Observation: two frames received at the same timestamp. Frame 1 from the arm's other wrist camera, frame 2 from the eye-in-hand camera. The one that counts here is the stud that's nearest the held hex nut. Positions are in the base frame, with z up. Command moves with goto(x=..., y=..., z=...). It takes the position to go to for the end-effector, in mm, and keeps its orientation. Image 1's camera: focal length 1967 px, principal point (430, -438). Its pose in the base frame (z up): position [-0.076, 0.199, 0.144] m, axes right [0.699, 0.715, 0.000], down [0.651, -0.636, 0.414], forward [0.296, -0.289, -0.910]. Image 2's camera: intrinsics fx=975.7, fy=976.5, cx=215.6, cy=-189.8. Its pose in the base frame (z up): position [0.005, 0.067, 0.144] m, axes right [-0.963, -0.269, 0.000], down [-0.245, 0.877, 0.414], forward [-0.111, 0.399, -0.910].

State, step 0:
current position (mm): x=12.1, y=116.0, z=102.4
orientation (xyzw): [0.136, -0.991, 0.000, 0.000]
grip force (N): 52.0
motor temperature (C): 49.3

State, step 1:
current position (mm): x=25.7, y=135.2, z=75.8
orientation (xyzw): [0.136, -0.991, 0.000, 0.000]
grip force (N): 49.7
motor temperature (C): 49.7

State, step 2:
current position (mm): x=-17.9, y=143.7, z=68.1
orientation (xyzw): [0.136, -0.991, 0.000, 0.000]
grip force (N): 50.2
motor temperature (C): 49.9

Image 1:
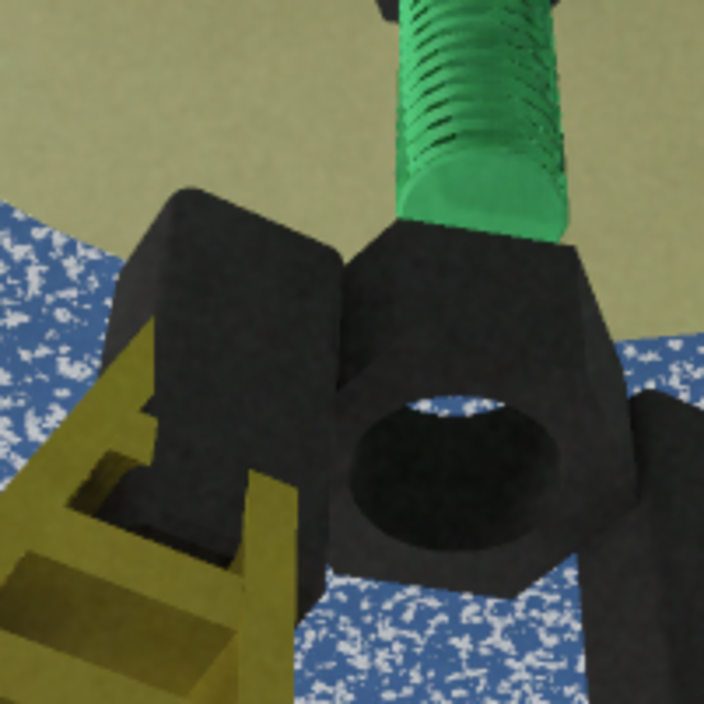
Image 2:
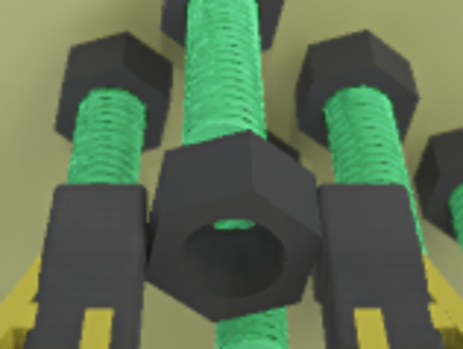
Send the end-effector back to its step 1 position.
goto(x=25.7, y=135.2, z=75.8)

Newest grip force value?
50.2 N

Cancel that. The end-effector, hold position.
goto(x=-17.9, y=143.7, z=68.1)
